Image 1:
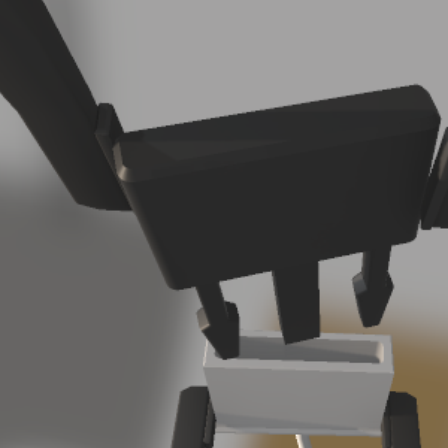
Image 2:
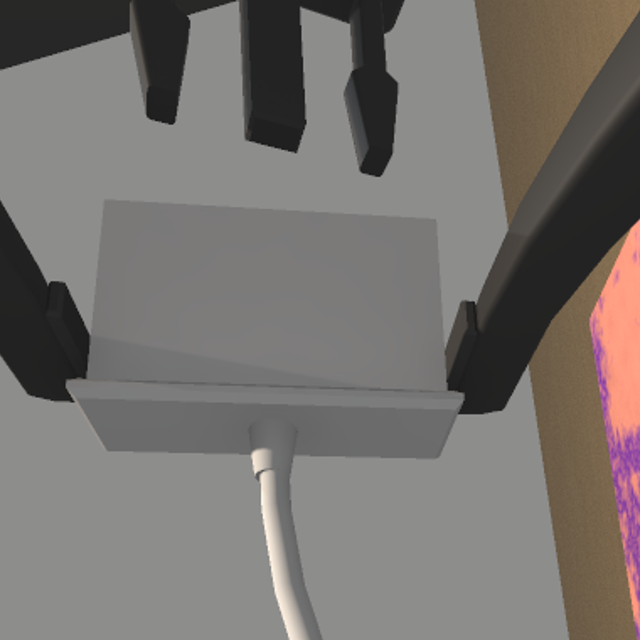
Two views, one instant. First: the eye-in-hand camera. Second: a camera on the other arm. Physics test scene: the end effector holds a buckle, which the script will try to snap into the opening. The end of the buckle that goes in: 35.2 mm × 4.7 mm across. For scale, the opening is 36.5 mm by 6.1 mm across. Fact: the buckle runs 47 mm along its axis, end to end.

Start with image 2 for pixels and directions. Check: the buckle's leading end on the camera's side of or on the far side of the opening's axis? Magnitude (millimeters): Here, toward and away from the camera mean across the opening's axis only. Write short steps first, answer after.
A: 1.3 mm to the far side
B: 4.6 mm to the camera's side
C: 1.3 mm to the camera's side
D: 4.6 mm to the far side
Image 2: leading end at [275, 135], opening at [275, 240]
Image 1: leading end at [300, 332], opening at [300, 349]
Let g be the gap along the axis, d the offset away from image 2's camera, and s the offset to the right in image 2
s ≈ -0.3 mm
In image 2 it looks 11.8 mm out along the axis: 0.71 g - 0.7 d = 11.8
In image 1 it looks 3.4 mm out along the axis: 0.59 g + 0.8 d + 0.03 s = 3.4
Solving: g = 12.1 mm, d = -4.6 mm
So: B
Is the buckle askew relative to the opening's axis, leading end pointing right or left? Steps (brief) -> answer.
Leading end at [275, 135]
10 mm back along its center line: [272, 67]
If it were straight, that would be at [276, 77]
The difference has a component of 4.2 px left
At about 7.69 px/mm, that's 4.2 / 7.69 = 0.5 mm
Its back end leans asin(0.5 / 10) = 3° that way, so its leading end points right
So: right
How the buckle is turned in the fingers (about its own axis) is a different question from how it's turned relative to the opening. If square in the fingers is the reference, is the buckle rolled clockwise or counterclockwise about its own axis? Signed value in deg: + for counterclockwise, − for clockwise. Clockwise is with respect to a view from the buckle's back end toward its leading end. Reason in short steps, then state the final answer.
Across its leading end, its midline runs from [146, 101] to [387, 164]
Square in the fingers, that would run from [149, 132] to [396, 138]
So it's rolled about 15° counterclockwise
So: 15
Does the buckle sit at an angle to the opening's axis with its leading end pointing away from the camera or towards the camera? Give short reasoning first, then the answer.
Leading end at [275, 135]
10 mm back along its center line: [272, 67]
If it were straight, that would be at [276, 77]
The difference has a component of 9.9 px towards the camera
At about 8.03 px/mm, that's 9.9 / 8.03 = 1.2 mm
Its back end leans asin(1.2 / 10) = 7° that way, so its leading end points away from the camera
So: away
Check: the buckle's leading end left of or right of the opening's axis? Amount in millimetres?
left, 0.3 mm
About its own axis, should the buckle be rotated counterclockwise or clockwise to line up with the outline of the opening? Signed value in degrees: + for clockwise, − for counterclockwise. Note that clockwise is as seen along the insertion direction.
15
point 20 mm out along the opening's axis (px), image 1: [301, 285]
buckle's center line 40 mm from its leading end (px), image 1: [285, 172]
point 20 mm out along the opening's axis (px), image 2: [277, 123]
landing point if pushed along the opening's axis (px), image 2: [274, 210]
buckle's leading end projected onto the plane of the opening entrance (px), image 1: [299, 367]
